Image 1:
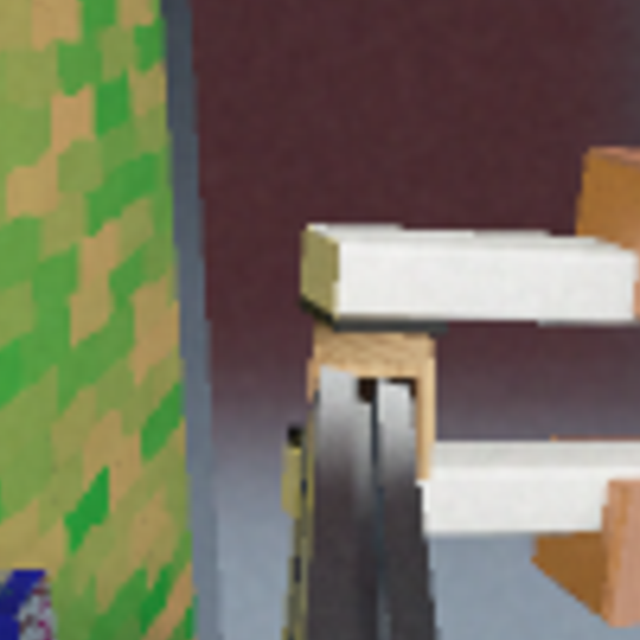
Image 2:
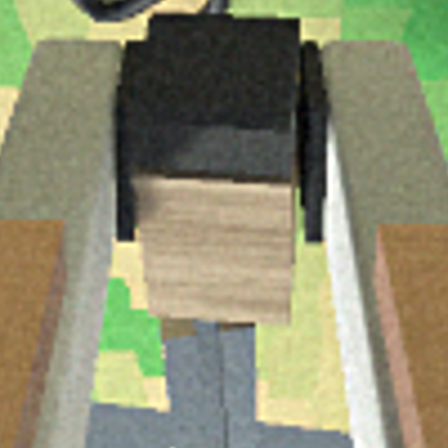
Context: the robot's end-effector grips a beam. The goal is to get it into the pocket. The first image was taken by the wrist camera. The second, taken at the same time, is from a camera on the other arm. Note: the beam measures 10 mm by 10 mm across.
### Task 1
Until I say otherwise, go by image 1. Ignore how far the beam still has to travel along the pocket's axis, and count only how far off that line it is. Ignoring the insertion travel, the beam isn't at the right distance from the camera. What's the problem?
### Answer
It's too close to the camera.

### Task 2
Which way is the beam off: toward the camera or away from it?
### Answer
Toward the camera, 3 mm.

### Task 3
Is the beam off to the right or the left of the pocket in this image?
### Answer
The left

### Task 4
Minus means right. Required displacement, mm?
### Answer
-2 mm

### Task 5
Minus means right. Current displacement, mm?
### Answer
2 mm

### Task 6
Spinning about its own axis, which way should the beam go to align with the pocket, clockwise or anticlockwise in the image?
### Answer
It should go anticlockwise.
